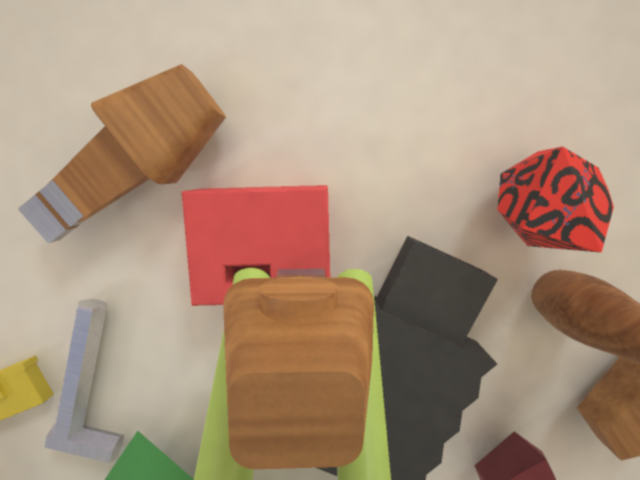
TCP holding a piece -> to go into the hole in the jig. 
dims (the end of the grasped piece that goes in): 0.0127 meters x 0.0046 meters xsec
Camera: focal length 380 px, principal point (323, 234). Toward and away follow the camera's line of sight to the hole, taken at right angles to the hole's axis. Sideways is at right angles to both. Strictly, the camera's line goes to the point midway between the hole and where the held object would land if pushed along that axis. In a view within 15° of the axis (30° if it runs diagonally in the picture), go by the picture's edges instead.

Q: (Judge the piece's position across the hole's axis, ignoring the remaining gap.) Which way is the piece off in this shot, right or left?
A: It's off to the right.
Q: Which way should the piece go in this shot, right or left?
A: It should go left.
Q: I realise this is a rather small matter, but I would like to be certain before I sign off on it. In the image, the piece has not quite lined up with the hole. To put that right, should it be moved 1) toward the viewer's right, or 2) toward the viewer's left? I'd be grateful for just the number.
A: 2
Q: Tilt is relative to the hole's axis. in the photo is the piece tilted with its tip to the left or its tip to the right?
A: left
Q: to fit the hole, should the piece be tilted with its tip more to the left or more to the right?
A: right
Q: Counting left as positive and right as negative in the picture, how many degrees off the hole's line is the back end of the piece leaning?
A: -2.2°
